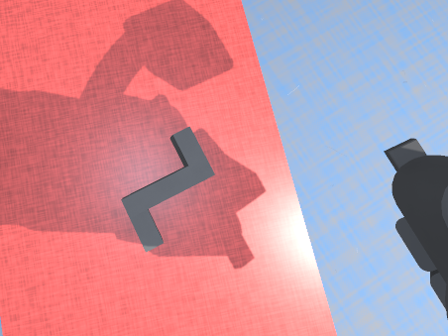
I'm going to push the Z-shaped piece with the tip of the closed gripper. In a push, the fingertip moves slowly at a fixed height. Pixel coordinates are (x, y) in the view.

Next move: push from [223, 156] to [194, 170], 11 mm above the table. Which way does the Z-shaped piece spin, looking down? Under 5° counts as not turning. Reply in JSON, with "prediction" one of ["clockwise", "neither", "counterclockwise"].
{"prediction": "neither"}
